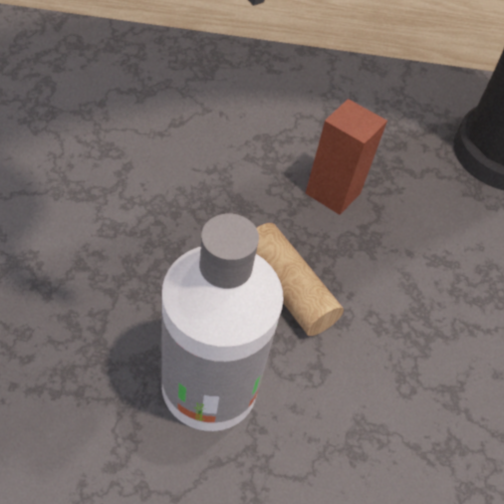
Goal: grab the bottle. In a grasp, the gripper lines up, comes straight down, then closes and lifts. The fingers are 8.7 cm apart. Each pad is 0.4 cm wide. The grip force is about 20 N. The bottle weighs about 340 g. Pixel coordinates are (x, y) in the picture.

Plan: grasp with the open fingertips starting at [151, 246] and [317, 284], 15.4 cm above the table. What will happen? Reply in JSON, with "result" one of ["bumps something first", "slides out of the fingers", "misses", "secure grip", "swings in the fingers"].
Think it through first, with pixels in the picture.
Way in: clear.
The fingers overlap it by 2.2 cm from their tips.
Width at the pads: 2.7 cm
Once gripped, the pads press on it head-on.
Weight: about 340 g
Center of mass: [216, 336], 0.3 cm horizontally from the middle of where it's gripped
The pads can hold that.
Answer: {"result": "secure grip"}
